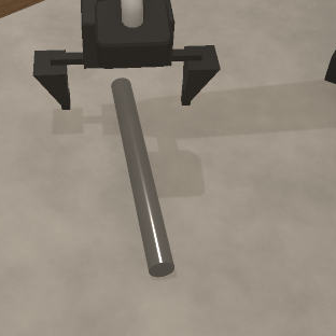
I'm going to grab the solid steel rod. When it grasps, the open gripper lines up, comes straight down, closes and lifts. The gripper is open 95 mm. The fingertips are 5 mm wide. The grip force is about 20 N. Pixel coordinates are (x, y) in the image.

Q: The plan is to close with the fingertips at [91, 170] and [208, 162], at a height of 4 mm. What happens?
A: It's held firmly, and lifts cleanly.
